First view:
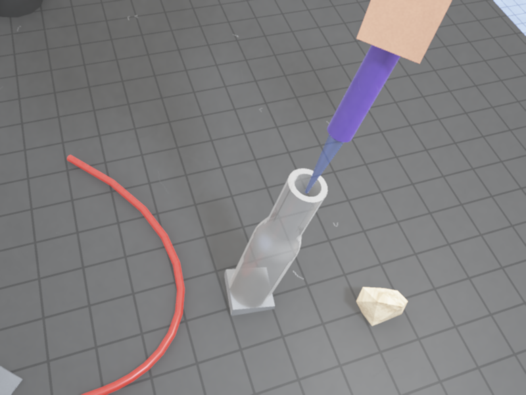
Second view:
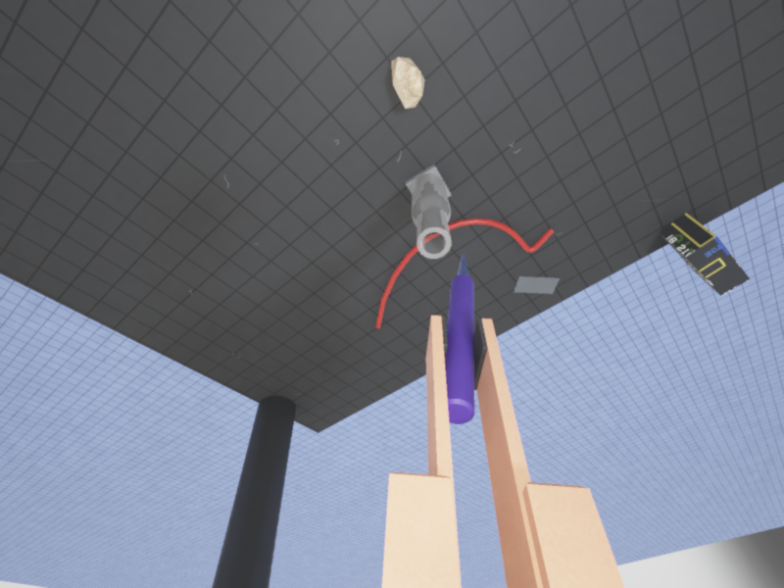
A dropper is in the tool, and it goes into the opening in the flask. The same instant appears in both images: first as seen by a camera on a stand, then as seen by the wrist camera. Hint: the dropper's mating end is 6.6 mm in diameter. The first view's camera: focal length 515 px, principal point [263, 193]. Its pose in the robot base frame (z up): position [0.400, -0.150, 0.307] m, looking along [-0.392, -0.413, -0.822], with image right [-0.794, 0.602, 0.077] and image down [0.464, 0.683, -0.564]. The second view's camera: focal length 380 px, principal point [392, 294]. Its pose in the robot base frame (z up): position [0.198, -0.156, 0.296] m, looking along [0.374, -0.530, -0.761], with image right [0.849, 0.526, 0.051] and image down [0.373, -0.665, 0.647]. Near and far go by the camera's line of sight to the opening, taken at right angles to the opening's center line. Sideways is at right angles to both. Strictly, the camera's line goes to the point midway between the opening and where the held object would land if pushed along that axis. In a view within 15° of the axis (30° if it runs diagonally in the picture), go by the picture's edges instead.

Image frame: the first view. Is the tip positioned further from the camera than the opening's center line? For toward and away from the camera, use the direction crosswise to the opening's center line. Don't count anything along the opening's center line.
No

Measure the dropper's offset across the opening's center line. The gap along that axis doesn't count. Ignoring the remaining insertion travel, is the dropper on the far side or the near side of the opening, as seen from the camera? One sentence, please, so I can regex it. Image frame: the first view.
It is on the near side.

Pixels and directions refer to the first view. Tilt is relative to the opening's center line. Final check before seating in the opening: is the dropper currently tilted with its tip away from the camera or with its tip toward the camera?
It is tilted with its tip 7° toward the camera.

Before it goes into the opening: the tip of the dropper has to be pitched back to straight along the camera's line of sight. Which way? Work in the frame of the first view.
Away from the lens
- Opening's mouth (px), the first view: [307, 185]
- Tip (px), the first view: [306, 192]
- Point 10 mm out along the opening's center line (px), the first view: [315, 172]
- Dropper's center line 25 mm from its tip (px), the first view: [329, 150]
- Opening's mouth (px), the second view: [434, 243]
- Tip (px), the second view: [463, 253]
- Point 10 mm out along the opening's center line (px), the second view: [434, 250]
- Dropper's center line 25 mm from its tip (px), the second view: [462, 275]
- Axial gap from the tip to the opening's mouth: 12 mm
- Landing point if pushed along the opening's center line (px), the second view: [461, 244]
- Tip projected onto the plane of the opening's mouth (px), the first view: [297, 208]

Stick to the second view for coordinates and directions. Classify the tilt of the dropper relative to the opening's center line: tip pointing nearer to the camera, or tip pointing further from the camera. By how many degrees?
2° further
